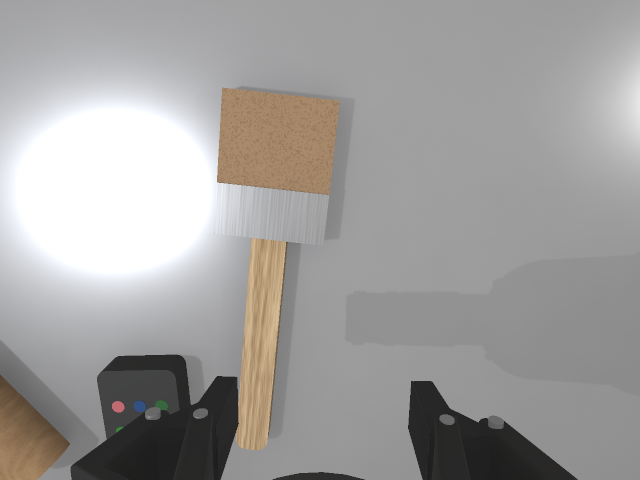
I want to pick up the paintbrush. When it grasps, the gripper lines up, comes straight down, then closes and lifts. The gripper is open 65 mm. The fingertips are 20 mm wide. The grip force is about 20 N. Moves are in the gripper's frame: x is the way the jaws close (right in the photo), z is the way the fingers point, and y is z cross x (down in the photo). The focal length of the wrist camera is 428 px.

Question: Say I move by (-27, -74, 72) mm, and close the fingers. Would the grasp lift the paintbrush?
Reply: Yes.

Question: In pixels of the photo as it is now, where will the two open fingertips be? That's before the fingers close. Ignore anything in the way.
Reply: (210, 187) and (338, 189)

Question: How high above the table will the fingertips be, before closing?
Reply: 8 mm
